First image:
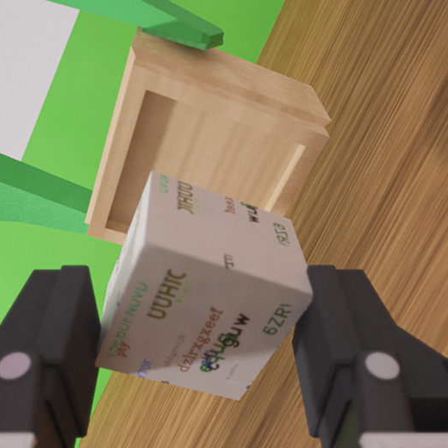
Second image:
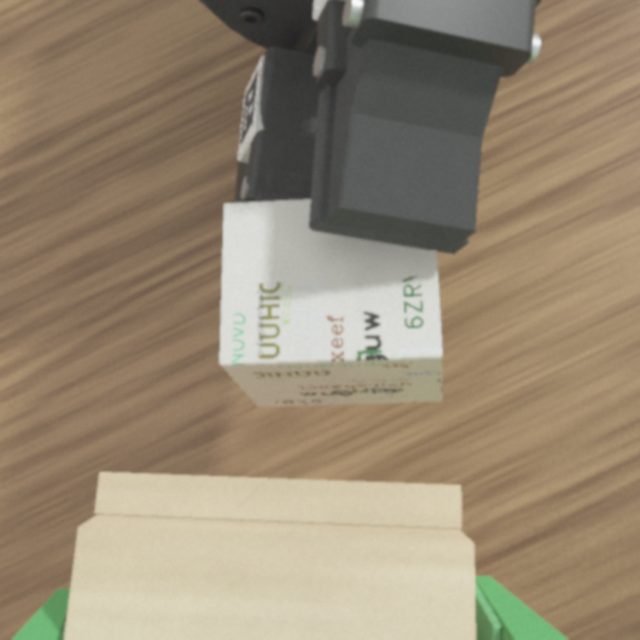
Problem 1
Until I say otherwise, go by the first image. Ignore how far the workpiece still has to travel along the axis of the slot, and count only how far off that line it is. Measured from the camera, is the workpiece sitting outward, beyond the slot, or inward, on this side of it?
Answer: Outward
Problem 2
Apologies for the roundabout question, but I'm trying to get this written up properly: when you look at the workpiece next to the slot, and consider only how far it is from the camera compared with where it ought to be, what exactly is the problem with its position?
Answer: It's too far from the camera
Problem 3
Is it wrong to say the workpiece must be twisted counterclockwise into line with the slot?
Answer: No
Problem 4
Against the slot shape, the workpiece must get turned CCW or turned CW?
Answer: CCW
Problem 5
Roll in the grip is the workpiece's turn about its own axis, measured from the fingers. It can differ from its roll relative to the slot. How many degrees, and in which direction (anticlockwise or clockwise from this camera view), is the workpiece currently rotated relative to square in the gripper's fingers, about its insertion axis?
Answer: 22°, clockwise
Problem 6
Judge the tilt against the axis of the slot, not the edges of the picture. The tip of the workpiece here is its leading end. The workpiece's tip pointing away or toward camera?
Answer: away
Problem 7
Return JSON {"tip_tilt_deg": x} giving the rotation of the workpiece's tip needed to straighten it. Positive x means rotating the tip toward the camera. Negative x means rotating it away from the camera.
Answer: {"tip_tilt_deg": 3}
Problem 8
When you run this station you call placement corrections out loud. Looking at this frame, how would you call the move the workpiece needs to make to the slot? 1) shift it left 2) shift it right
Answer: 2
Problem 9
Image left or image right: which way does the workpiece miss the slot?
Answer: Image left
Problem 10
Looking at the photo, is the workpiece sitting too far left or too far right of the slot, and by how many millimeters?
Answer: Too far left, 1.2 mm
